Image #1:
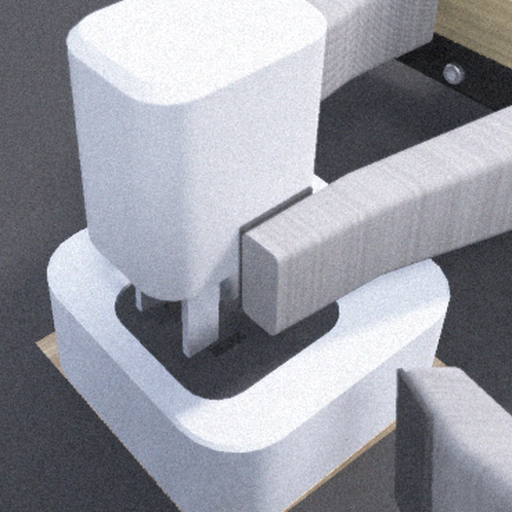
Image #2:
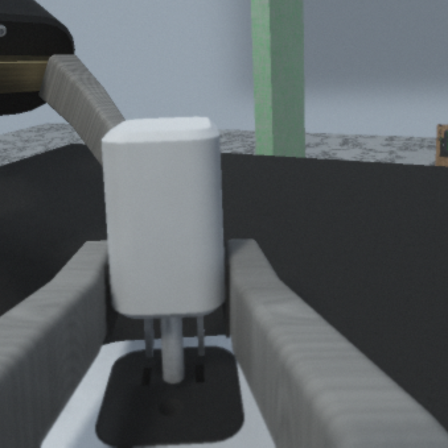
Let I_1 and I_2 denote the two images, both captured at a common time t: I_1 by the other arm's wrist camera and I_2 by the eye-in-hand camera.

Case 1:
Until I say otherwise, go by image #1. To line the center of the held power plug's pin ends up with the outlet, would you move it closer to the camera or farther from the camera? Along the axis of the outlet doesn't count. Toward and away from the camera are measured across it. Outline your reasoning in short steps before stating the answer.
Image #1: leading end at [200, 309], outlet at [226, 306]
Image #2: leading end at [175, 362], outlet at [172, 389]
Let g be the gap along the axis, d the offset away from image #1's camera, and s the offset to the right in image #1
s ≈ -4.5 mm
In image #1 it looks -0.6 mm out along the axis: 0.66 g + 0.75 d + 0.02 s = -0.6
In image #2 it looks 5.4 mm out along the axis: 0.82 g - 0.41 d - 0.4 s = 5.4
Solving: g = 2.8 mm, d = -3.2 mm
Answer: farther

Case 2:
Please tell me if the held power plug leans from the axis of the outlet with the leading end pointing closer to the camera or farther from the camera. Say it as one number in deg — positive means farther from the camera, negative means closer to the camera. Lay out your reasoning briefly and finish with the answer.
Leading end at [200, 309]
50 mm back along its center line: [198, 64]
If it were straight, that would be at [202, 66]
The difference has a component of 2.6 px farther from the camera
At about 4.15 px/mm, that's 2.6 / 4.15 = 0.6 mm
Its back end leans asin(0.6 / 50) = 1° that way, so its leading end points closer to the camera
Answer: -1

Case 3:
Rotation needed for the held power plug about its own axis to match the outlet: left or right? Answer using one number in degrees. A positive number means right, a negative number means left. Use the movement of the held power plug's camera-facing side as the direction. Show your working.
Across its leading end, its midline runs from [162, 333] to [236, 286]
Matched to the outlet, that would run from [162, 333] to [236, 286]
So it's rolled about 0°
Answer: 0
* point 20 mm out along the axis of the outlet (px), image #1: [229, 224]
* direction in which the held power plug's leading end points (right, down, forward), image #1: [0.01, 0.77, 0.63]
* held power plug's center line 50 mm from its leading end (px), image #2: [164, 155]
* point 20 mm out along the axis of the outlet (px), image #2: [166, 305]
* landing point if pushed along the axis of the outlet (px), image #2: [175, 373]
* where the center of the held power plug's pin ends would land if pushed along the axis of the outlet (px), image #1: [200, 319]
